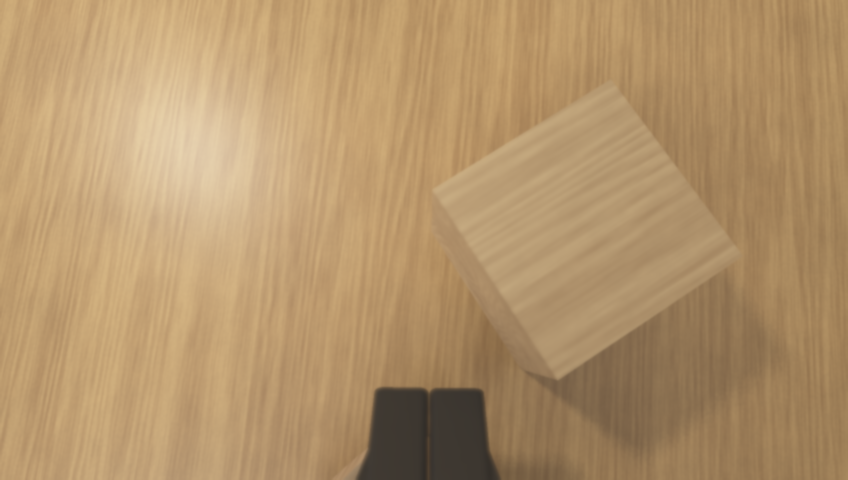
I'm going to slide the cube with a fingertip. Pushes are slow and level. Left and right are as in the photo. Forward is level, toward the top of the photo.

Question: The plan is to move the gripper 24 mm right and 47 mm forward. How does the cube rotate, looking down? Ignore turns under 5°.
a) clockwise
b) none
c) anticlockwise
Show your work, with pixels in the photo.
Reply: The push goes from (428, 408) to (537, 185).
In the photo, it goes mostly up.
The center of mass is at (560, 241). Projected to the push's height, it's at (576, 229).
The push's line passes left of the center of mass.
Pushing up, left of the center of mass, turns it clockwise.
Answer: a

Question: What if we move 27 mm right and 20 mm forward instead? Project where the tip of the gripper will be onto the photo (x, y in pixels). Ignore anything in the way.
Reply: (557, 308)

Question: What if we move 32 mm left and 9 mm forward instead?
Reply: (276, 362)

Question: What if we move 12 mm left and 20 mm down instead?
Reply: (379, 398)

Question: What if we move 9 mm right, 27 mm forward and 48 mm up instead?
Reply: (497, 233)
